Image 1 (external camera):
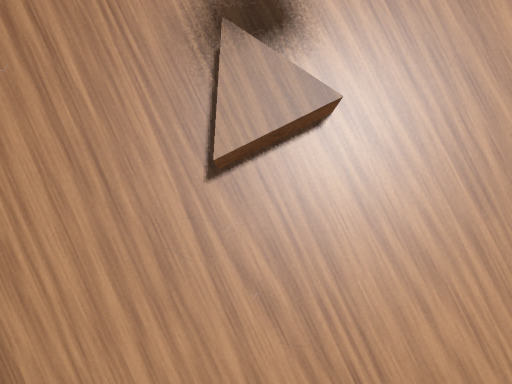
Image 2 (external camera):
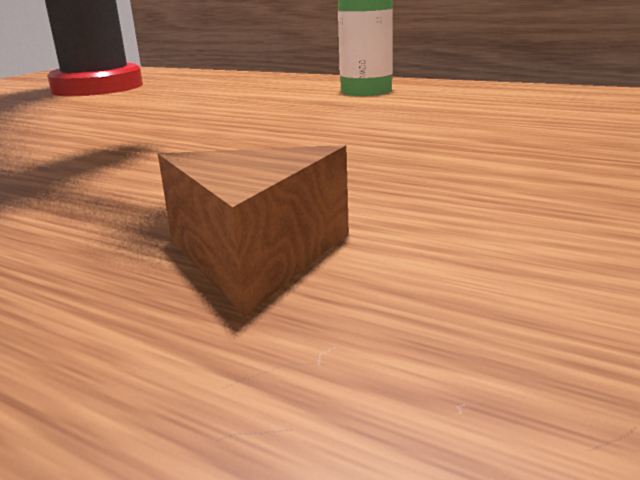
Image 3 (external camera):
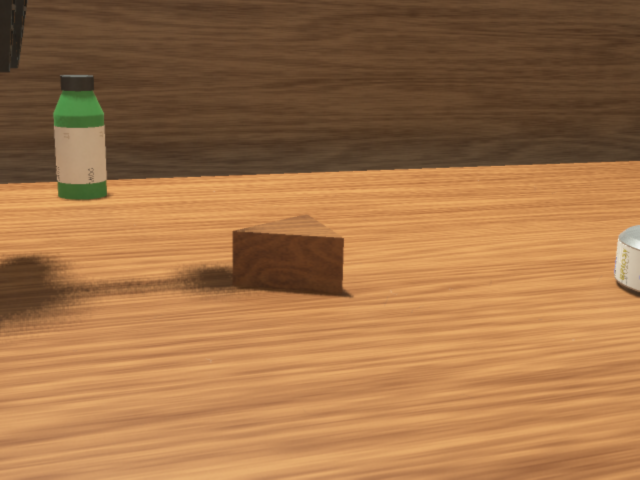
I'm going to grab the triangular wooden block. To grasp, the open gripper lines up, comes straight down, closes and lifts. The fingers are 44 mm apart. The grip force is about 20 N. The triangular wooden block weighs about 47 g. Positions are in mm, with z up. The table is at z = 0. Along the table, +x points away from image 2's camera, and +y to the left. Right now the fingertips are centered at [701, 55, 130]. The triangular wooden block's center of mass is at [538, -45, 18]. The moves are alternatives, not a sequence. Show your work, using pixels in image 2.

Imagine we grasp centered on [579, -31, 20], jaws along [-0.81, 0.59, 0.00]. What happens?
Open fingertips: [189, 189] and [263, 160]
Their height above the table: 20 mm
Way in: a finger hits the triangular wooden block at [186, 152].
Answer: A finger hits the triangular wooden block on the way in.

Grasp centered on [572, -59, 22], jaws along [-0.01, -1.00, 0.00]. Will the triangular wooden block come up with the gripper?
Open fingertips: [241, 174] and [349, 170]
Their height above the table: 22 mm
Way in: clear.
Between the pads: nothing. They close 9 mm to the side of it.
Answer: No.
